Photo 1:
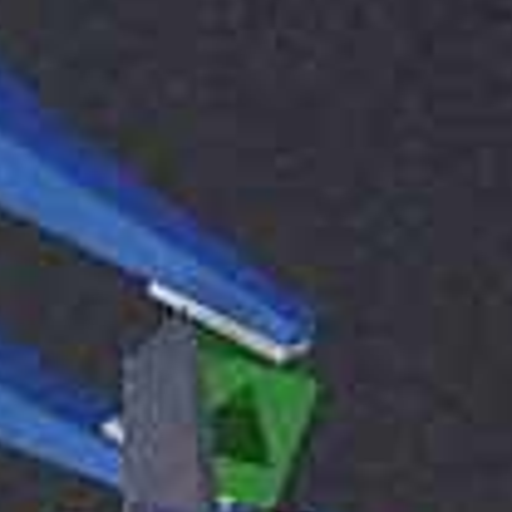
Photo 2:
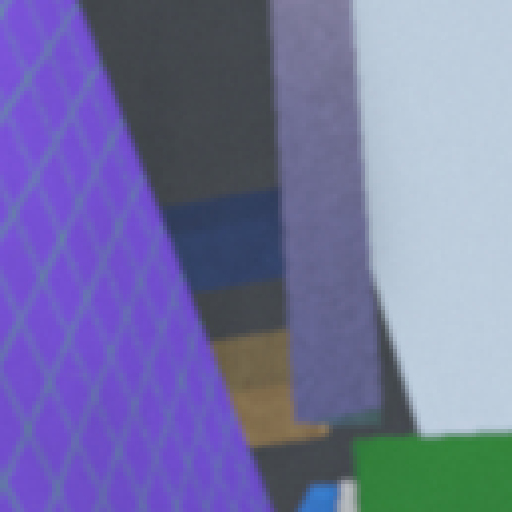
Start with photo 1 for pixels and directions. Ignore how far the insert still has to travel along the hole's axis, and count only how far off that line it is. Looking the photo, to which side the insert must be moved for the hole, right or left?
Right

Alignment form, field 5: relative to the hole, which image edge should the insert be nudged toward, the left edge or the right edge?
Right edge

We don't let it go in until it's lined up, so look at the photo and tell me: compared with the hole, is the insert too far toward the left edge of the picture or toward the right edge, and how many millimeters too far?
Toward the left edge, 5.5 mm

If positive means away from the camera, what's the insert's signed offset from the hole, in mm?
-12.6 mm

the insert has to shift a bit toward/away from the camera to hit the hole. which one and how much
away, 12.6 mm

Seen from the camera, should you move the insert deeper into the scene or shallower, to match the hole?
Deeper

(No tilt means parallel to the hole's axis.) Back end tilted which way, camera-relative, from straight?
Toward the camera.

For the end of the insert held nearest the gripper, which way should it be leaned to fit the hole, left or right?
right

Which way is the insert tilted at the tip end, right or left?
Right

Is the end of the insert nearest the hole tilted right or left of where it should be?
right
